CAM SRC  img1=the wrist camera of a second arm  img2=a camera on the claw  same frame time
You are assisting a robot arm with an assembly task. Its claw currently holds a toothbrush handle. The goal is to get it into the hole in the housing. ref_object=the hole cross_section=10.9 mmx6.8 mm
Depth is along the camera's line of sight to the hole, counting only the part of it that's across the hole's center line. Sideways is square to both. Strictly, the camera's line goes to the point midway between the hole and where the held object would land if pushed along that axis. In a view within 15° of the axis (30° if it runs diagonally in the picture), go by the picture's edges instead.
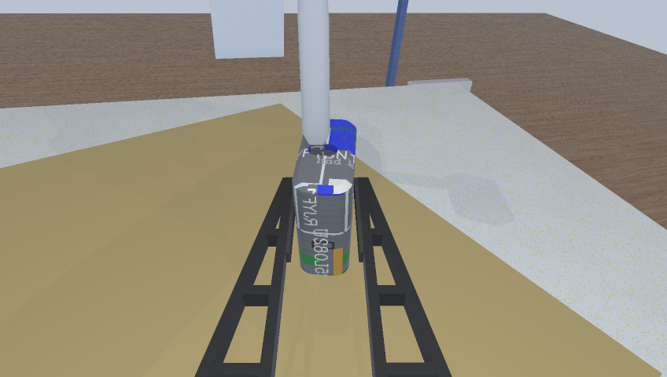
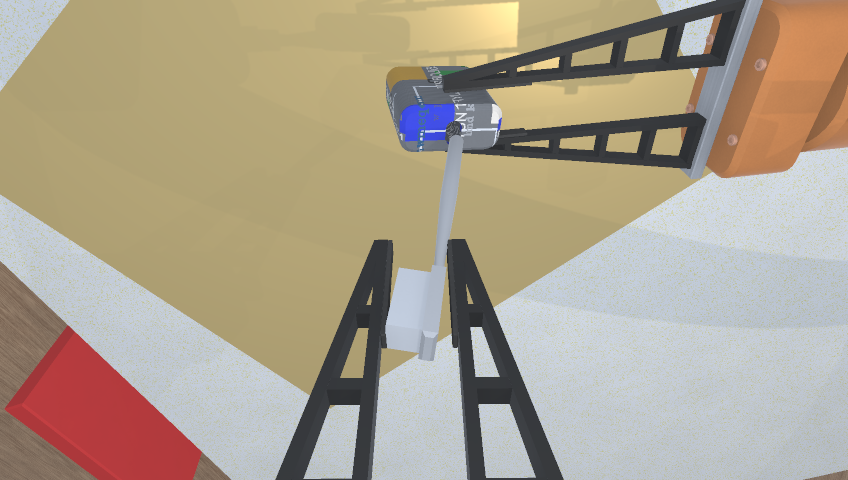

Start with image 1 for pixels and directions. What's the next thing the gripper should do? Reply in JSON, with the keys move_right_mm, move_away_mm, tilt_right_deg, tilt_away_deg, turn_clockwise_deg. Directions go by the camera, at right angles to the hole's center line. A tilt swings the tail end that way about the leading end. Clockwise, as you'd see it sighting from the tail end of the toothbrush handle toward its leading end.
{"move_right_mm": 2.2, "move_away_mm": 0.4, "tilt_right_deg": 0, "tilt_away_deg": -17, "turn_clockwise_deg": -2}
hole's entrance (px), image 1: (322,149)
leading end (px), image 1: (316,143)
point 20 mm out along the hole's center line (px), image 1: (321,101)
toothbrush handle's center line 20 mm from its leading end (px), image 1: (315,86)
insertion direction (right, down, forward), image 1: [0.01, 0.73, 0.69]
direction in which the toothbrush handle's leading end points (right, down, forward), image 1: [0.01, 0.90, 0.44]
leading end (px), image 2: (456,141)
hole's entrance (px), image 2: (453,133)
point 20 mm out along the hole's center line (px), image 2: (465,155)
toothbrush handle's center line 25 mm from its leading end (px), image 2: (452,172)
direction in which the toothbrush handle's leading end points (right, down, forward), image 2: [0.12, -0.62, 0.77]
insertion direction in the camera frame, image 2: [-0.17, -0.61, 0.78]
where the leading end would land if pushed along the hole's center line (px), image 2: (454,137)
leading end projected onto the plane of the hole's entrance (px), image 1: (316,150)
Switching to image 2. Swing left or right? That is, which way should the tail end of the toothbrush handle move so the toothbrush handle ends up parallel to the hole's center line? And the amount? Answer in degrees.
right, 16°
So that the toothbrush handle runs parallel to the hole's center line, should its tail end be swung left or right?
right
